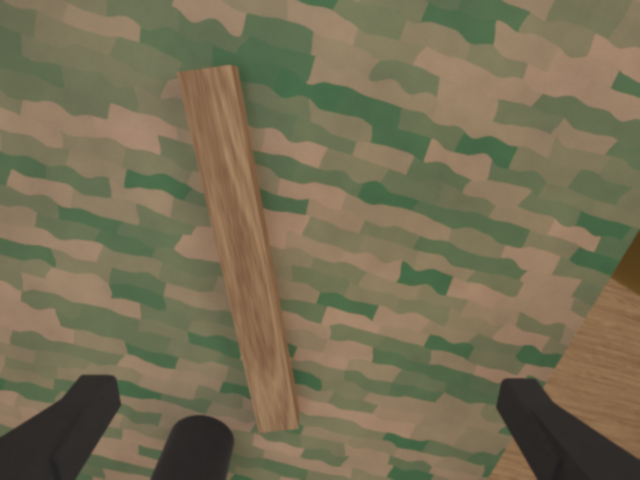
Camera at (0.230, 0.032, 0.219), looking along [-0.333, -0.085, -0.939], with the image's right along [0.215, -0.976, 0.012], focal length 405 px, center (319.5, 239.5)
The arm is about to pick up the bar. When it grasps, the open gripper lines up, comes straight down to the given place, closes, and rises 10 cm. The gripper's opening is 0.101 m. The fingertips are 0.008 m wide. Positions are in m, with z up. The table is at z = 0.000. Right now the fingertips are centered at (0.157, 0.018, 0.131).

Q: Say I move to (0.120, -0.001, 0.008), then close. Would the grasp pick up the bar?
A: No

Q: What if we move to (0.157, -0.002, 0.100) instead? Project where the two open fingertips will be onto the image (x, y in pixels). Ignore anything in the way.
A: (219, 337) and (512, 339)

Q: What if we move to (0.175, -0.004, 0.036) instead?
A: (258, 229) and (470, 232)
